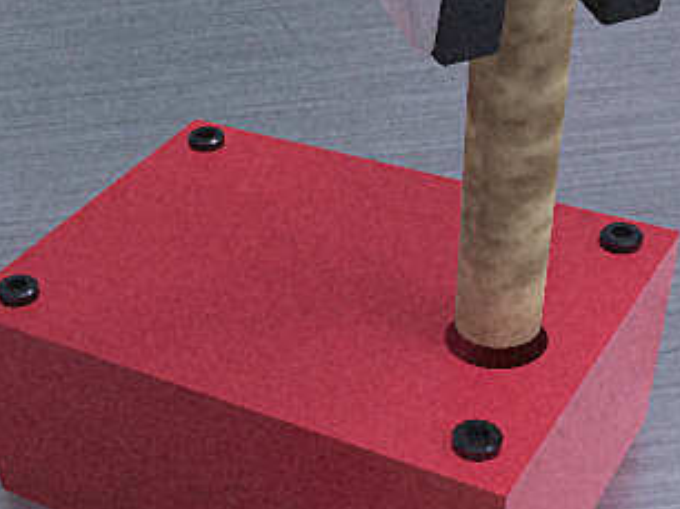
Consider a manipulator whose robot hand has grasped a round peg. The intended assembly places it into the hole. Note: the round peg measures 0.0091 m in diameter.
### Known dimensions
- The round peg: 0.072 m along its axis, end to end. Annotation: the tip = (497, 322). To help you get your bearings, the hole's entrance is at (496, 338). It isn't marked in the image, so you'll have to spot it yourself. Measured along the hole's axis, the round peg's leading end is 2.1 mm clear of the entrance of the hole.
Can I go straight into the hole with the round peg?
Yes. It's lined up and straight, so slide it straight in.
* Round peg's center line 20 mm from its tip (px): (511, 153)
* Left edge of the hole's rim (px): (444, 334)
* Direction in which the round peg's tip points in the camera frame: [0.07, 0.74, 0.67]
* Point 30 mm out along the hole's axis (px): (517, 75)
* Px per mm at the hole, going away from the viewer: 5.5
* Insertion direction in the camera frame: [0.07, 0.74, 0.67]
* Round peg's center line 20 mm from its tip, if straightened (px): (511, 153)
